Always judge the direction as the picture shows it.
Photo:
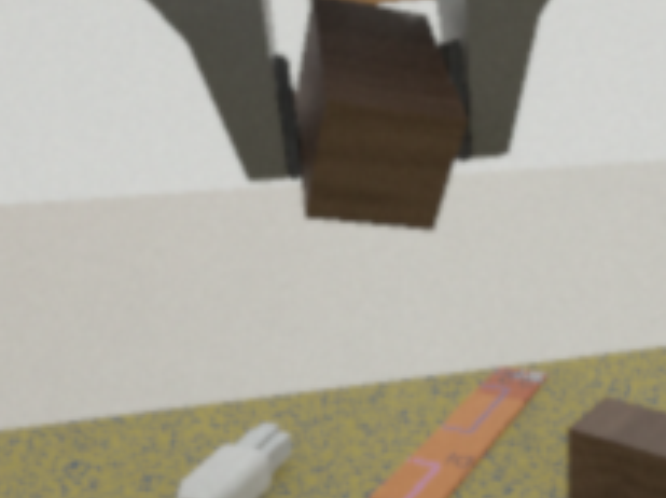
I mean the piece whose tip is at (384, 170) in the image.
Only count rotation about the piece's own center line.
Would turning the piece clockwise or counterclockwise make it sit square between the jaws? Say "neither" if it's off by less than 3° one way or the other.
Counterclockwise
